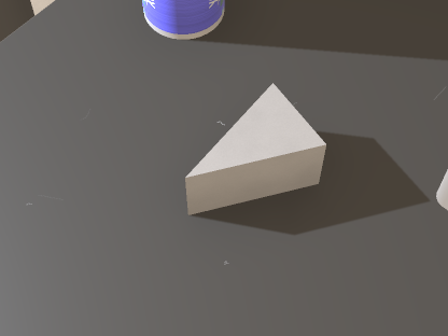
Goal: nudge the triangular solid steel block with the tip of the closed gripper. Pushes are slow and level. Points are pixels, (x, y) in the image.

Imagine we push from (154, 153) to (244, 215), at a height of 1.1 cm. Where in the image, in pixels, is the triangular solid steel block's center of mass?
(260, 154)

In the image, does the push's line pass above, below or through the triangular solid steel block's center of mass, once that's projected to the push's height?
Below it

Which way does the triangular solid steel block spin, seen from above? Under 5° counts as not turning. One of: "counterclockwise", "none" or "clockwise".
counterclockwise
